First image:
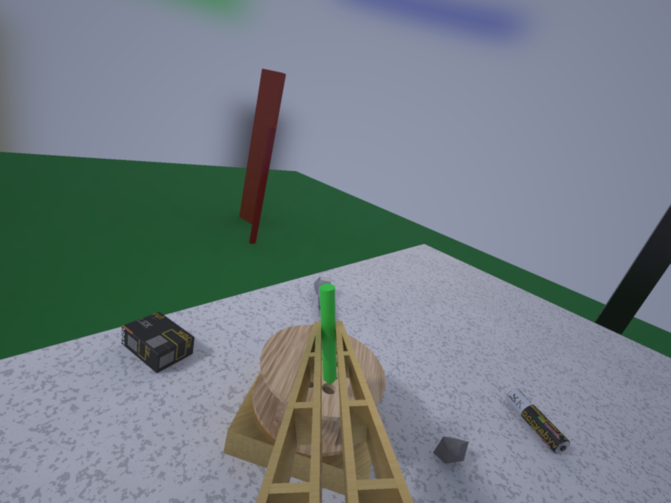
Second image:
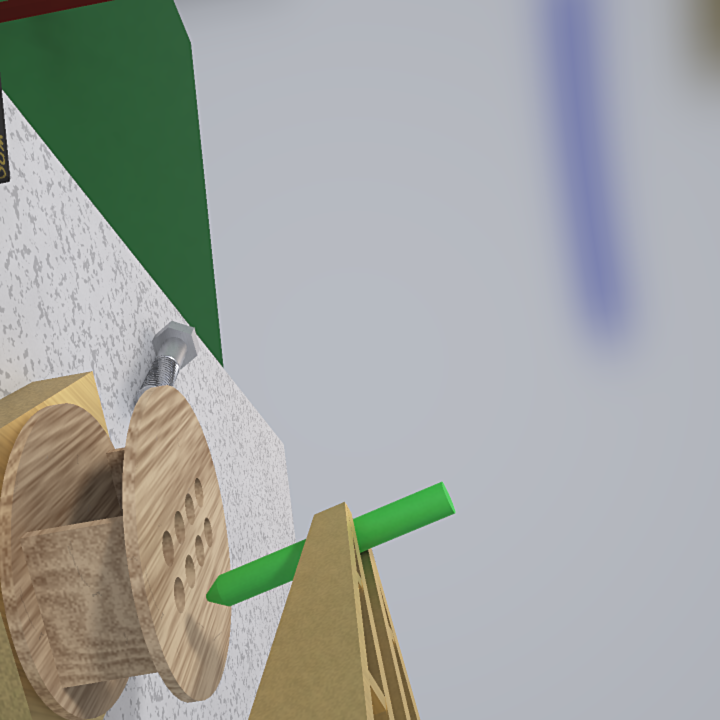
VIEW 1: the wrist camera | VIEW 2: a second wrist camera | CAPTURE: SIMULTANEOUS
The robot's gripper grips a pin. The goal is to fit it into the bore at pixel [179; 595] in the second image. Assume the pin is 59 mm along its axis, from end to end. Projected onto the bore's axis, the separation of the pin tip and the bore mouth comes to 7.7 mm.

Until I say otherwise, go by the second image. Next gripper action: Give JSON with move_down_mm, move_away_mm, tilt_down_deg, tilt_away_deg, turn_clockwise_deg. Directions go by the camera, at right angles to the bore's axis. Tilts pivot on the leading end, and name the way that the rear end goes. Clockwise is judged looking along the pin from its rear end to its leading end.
{"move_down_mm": -1.6, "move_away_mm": 4.3, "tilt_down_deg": 12, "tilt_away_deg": 9, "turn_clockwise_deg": 0}

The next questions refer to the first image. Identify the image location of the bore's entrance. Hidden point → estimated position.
x=328, y=388

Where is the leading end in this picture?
x=330, y=383

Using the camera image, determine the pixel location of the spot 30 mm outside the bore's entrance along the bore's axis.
x=342, y=345

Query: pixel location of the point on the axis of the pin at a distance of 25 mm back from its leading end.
x=328, y=345

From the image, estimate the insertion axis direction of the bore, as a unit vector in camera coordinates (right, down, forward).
[-0.25, 0.90, 0.37]

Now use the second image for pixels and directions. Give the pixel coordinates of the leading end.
x=207, y=597

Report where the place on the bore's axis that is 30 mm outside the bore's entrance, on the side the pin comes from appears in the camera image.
x=307, y=573

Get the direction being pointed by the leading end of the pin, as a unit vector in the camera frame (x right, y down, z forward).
[-0.90, 0.41, 0.14]

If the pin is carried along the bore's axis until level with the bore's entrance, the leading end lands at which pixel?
x=174, y=603

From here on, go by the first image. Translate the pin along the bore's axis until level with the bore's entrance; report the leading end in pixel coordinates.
x=326, y=394
